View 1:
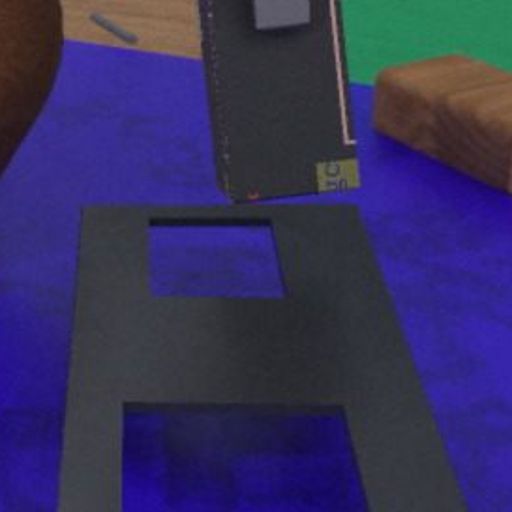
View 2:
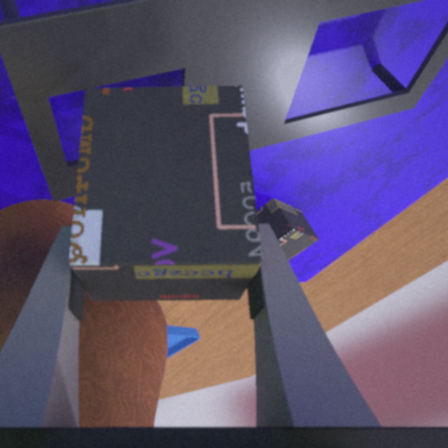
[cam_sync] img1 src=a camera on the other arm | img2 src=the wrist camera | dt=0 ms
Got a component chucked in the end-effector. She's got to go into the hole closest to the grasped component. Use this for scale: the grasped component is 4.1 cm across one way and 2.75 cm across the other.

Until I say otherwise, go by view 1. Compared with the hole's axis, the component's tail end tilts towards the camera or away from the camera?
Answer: away

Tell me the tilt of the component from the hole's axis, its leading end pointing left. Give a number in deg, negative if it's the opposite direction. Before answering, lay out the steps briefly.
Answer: Leading end at (283, 189)
30 mm back along its center line: (270, 61)
If it were straight, that would be at (290, 67)
The difference has a component of 19.6 px left
At about 4.49 px/mm, that's 19.6 / 4.49 = 4.4 mm
Its tail end leans asin(4.4 / 30) = 8° that way, so its leading end points right
So: -8

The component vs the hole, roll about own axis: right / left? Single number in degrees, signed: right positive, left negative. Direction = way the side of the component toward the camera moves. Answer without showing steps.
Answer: 3

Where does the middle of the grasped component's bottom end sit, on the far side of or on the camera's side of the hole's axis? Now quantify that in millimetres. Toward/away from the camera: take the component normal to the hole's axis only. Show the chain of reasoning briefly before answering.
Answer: View 1: leading end at (283, 189), hole at (213, 254)
View 2: leading end at (163, 121), hole at (122, 120)
Let g be the gap along the axis, d the offset away from view 1's camera, and s the offset to the right in view 1
s ≈ 15.8 mm
In view 1 it looks 15.7 mm out along the axis: 0.9 g + 0.43 d - 0.01 s = 15.7
In view 2 it looks 11.1 mm across the axis (right is positive): -0.95 d + 0.32 s = 11.1
Solving: g = 20.7 mm, d = -6.4 mm
So: camera's side, 6.4 mm
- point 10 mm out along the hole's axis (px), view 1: (214, 217)
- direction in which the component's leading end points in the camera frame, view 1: [0.13, 0.99, 0.10]
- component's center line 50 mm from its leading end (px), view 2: (165, 282)
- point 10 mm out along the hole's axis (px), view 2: (130, 140)
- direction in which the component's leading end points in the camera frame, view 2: [0.00, -0.91, 0.41]
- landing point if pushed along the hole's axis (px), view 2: (142, 78)
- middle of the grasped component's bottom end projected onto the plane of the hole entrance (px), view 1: (279, 268)

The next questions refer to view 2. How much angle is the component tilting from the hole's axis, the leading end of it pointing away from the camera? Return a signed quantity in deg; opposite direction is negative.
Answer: -1

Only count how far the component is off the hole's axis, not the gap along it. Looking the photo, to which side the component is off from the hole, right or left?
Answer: Right
